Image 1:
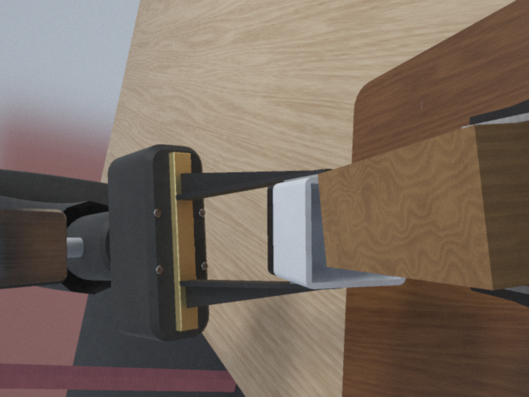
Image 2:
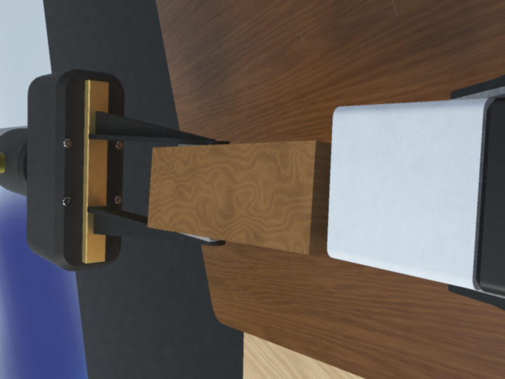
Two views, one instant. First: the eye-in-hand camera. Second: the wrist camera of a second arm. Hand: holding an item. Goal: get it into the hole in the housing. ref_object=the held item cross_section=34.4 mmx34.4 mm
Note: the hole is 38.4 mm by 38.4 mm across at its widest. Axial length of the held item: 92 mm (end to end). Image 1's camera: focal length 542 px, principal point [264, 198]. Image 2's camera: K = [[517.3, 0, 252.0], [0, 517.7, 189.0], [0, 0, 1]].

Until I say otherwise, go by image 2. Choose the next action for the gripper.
Swing the item's tail end 2.4° toward the top of the picture, pivoting on its tip. Roll it 4.5° clockwise, as seen from its tail end. Shift the item 6.5 mm toward the top of the picture. Then guide it straight in.

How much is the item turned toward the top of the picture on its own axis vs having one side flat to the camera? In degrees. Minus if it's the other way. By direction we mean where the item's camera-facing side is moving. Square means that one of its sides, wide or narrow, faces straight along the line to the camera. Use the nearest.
0.1

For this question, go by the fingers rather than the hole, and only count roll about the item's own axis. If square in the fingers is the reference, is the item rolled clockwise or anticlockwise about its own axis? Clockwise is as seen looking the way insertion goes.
Anticlockwise

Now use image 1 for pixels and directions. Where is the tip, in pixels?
[364, 216]

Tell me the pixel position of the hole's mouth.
[356, 232]

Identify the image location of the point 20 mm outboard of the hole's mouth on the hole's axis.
[381, 233]

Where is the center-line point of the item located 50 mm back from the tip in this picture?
[439, 209]

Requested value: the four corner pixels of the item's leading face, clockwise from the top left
[317, 174], [400, 168], [409, 256], [326, 266]

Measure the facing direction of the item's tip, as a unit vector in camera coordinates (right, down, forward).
[-0.26, 0.07, 0.96]

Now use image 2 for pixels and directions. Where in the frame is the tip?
[347, 199]

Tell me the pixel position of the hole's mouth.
[375, 182]

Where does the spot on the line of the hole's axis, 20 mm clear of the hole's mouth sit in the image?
[326, 178]

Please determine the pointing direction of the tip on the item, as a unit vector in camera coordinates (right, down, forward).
[0.67, 0.04, -0.74]

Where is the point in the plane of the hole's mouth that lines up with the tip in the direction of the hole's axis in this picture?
[372, 202]

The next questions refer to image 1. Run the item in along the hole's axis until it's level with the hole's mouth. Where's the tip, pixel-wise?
[353, 216]
